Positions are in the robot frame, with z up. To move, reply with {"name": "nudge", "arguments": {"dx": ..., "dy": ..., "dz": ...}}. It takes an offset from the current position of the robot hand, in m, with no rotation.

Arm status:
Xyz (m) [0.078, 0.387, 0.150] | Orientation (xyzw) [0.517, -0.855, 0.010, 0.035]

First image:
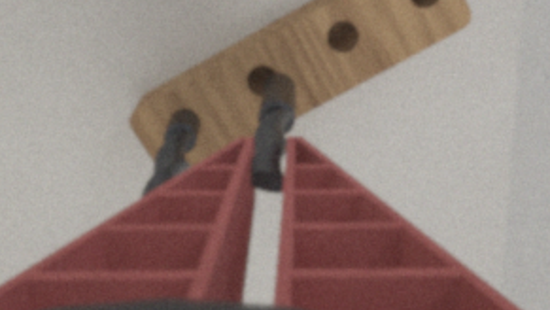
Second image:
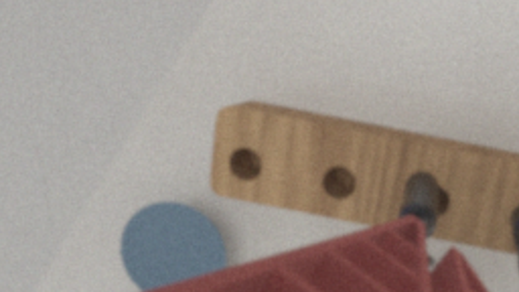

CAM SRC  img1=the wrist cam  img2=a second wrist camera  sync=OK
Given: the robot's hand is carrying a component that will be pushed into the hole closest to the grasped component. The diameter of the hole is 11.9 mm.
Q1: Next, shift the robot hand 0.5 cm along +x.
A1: {"name": "nudge", "arguments": {"dx": 0.005, "dy": 0.000, "dz": 0.000}}
